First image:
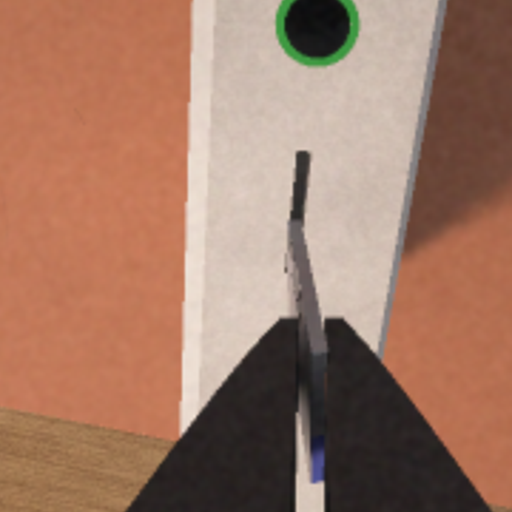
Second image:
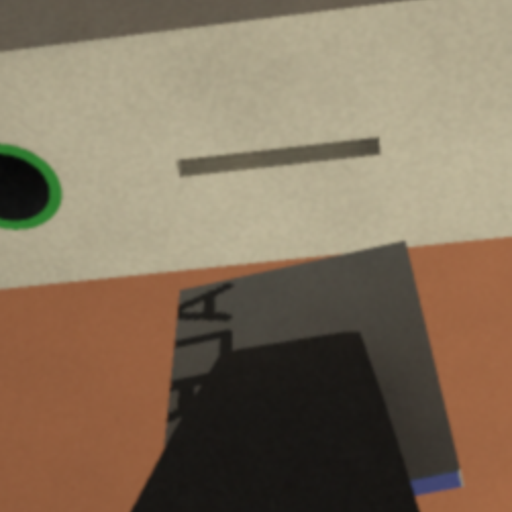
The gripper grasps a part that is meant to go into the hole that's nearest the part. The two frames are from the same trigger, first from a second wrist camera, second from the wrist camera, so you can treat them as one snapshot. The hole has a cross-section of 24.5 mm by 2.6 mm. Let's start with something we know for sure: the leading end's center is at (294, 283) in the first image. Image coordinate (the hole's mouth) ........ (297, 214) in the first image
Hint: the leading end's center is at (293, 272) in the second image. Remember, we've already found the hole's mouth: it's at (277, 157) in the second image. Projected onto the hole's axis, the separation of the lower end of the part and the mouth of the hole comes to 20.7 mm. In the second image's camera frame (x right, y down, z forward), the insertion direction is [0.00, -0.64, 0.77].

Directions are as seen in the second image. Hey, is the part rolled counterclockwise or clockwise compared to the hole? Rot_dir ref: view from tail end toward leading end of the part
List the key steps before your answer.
Across its leading end, its midline runs from (182, 296) to (407, 247)
Matched to the hole, that would run from (180, 288) to (408, 256)
So it's rolled about 5° counterclockwise
Final answer: counterclockwise
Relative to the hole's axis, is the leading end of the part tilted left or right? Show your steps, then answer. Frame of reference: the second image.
Leading end at (293, 272)
10 mm back along its center line: (297, 332)
If it were straight, that would be at (293, 342)
The difference has a component of 4.1 px right
At about 10.42 px/mm, that's 4.1 / 10.42 = 0.4 mm
Its tail end leans asin(0.4 / 10) = 2° that way, so its leading end points left
Final answer: left
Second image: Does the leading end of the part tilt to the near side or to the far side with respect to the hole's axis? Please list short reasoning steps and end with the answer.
Leading end at (293, 272)
10 mm back along its center line: (297, 332)
If it were straight, that would be at (293, 342)
The difference has a component of 9.8 px to the near side
At about 7.26 px/mm, that's 9.8 / 7.26 = 1.3 mm
Its tail end leans asin(1.3 / 10) = 7° that way, so its leading end points to the far side
Final answer: far side
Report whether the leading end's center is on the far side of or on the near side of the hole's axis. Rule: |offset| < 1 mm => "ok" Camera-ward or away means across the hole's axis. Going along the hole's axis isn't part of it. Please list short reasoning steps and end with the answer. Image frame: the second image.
The second image: leading end at (293, 272), hole at (277, 157)
The first image: leading end at (294, 283), hole at (297, 214)
Let g be the gap along the axis, d the offset away from the second image's camera, and s the offset to the right in the second image
s ≈ 2.0 mm
In the second image it looks 11.9 mm out along the axis: 0.59 g + 0.81 d - 0.01 s = 11.9
In the first image it looks -0.1 mm across the axis (right is positive): -0.98 d - 0.21 s = -0.1
Solving: g = 20.7 mm, d = -0.3 mm
Final answer: ok
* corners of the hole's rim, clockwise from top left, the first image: (296, 150), (311, 151), (298, 274), (284, 272)
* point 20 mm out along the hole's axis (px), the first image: (295, 270)
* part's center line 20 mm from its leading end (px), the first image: (308, 363)
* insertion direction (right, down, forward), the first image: [0.00, -0.54, 0.84]
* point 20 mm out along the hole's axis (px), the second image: (274, 270)
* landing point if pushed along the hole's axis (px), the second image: (294, 155)
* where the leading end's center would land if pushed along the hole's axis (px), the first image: (296, 224)
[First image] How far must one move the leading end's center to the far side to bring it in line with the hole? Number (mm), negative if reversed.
-2.0
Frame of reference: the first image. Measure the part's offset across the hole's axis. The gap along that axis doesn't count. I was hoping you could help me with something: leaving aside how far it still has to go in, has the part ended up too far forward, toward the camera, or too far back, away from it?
back
